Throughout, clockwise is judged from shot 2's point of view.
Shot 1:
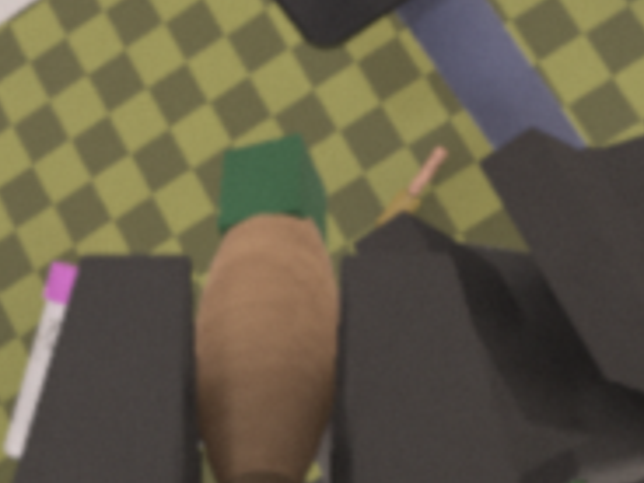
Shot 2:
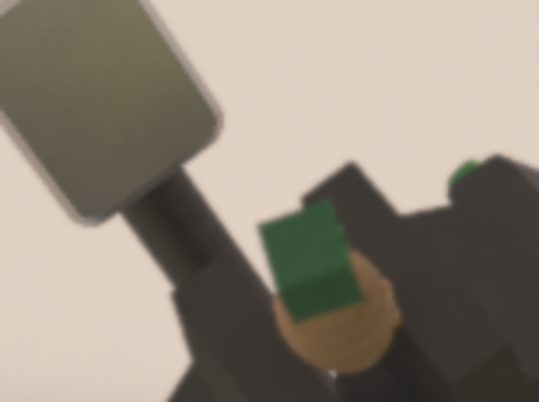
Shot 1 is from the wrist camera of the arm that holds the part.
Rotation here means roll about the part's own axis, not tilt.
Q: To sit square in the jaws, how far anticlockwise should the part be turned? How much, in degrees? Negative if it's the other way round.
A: 20
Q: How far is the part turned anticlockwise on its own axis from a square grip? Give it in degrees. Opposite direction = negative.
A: -20
